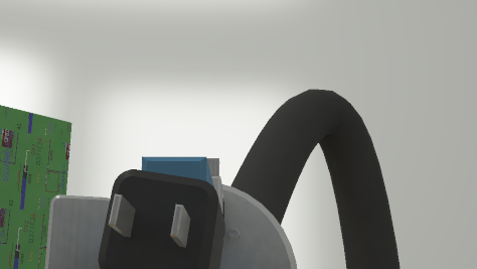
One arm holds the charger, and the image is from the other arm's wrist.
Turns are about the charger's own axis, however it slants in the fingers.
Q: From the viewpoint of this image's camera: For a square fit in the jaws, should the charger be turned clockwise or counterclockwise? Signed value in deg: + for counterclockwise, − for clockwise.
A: 8
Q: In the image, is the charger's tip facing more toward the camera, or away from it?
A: Toward
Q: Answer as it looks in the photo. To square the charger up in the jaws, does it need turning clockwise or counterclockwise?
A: Counterclockwise
